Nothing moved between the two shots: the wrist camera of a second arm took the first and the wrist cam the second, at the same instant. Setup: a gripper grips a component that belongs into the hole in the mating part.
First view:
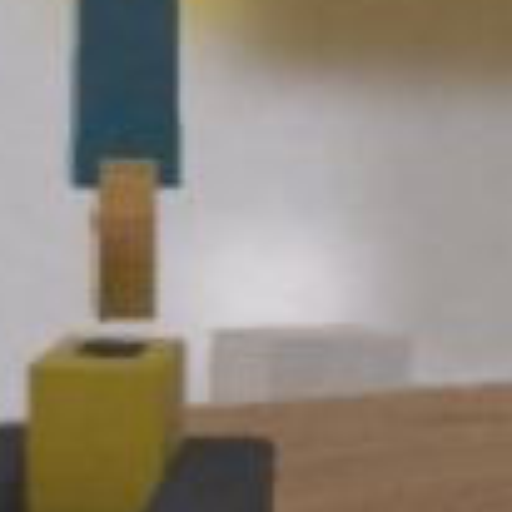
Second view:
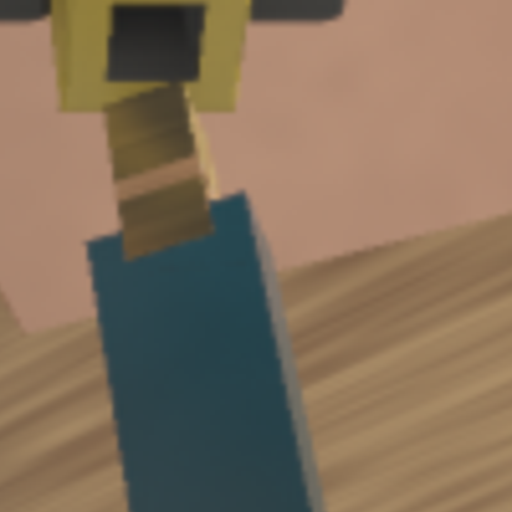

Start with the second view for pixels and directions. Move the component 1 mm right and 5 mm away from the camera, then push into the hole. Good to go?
Not yet. That move goes the wrong way. Twist the component 23.8° clockwise, as seen from its rear end. Move the component 1 mm right and 5 mm toward the camera. Then push it straight in.
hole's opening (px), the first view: [111, 349]
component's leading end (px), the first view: [122, 315]
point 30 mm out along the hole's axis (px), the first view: [113, 44]
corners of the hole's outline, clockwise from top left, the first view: [69, 355], [87, 340], [151, 342], [136, 358]
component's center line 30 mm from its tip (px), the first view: [124, 23]
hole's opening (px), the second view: [155, 42]
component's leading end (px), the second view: [155, 121]
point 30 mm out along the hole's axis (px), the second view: [215, 344]
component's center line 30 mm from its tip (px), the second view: [214, 438]
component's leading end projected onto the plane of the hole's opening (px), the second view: [151, 101]
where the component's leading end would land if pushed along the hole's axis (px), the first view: [122, 337]
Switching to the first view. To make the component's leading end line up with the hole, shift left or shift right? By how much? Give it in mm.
left, 1 mm
